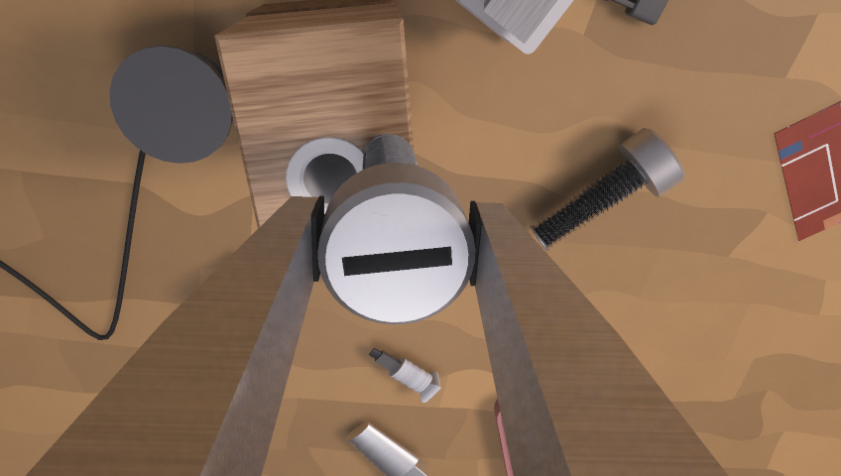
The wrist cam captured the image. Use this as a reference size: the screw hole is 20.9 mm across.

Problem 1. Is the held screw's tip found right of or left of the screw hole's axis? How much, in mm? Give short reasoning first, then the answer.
Tip at [388, 158], screw hole at [330, 180]
Gap along the axis ≈ 0.6 mm
Pushed straight in, it lands at [388, 157]
Its miss has a component of 57.5 px right
Scale that way ≈ 2.62 px/mm
Offset = 57.5 / 2.62 = 21.9 mm
Answer: Right, 21.9 mm

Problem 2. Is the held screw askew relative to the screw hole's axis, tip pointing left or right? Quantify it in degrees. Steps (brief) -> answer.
Tip at [388, 158]
50 mm back along its center line: [392, 204]
If it were straight, that would be at [394, 212]
The difference has a component of 2.5 px left
At about 3.33 px/mm, that's 2.5 / 3.33 = 0.8 mm
Its tail end leans asin(0.8 / 50) = 1° that way, so its tip points right
Answer: Right, 1°

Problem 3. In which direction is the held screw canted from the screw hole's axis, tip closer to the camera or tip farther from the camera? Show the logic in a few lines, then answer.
Tip at [388, 158]
50 mm back along its center line: [392, 204]
If it were straight, that would be at [394, 212]
The difference has a component of 7.7 px closer to the camera
At about 3.05 px/mm, that's 7.7 / 3.05 = 2.5 mm
Its tail end leans asin(2.5 / 50) = 3° that way, so its tip points farther from the camera
Answer: Farther

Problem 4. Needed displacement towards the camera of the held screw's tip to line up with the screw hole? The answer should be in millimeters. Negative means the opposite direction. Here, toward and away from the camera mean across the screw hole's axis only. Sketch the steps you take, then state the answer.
Tip at [388, 158], screw hole at [330, 180]
Gap along the axis ≈ 0.6 mm
Pushed straight in, it lands at [388, 157]
Its miss has a component of 25.0 px closer to the camera
Scale that way ≈ 2.47 px/mm
Offset = 25.0 / 2.47 = 10.1 mm
Answer: -10.1

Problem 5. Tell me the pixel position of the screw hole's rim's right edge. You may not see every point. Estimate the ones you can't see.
[357, 181]

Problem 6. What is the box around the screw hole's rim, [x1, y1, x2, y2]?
[303, 154, 357, 205]

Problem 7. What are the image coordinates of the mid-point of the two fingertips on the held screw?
[396, 228]

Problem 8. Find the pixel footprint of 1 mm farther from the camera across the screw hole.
2.4

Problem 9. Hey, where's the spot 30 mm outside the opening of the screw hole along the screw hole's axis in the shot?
[325, 212]

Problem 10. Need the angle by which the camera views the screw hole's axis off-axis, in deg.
21°

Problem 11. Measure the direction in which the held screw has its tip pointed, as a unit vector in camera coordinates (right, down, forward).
[-0.06, -0.40, 0.91]
